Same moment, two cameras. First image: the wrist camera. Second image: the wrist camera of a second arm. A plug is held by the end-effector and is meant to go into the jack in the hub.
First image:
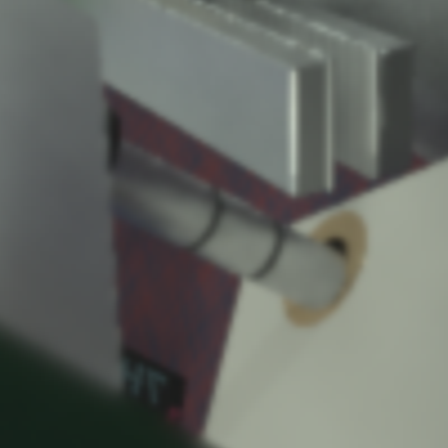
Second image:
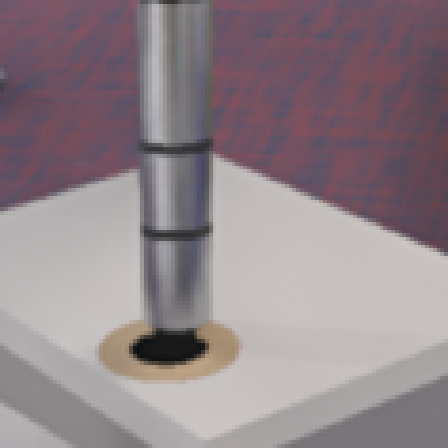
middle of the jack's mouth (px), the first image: (324, 268)
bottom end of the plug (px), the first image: (329, 283)
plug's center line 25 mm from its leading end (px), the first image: (129, 183)
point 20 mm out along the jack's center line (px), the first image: (163, 177)
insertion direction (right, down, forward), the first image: [0.83, 0.48, 0.29]
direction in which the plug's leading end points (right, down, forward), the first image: [0.80, 0.43, 0.42]
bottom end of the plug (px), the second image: (176, 327)
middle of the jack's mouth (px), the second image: (168, 348)
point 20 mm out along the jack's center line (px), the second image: (159, 134)
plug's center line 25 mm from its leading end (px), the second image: (174, 47)
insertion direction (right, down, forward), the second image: [0.06, 0.84, 0.54]
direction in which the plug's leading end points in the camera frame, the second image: [0.03, 0.90, 0.43]
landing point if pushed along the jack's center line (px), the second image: (177, 331)
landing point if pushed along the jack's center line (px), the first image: (333, 285)
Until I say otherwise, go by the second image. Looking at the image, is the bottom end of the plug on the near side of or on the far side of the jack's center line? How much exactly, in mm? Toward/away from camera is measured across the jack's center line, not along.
far side, 3 mm
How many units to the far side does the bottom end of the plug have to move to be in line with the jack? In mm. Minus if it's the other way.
-3
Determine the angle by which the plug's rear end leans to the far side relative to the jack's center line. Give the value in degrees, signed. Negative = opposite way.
8
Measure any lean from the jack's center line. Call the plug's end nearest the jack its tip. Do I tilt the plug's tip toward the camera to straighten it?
No.
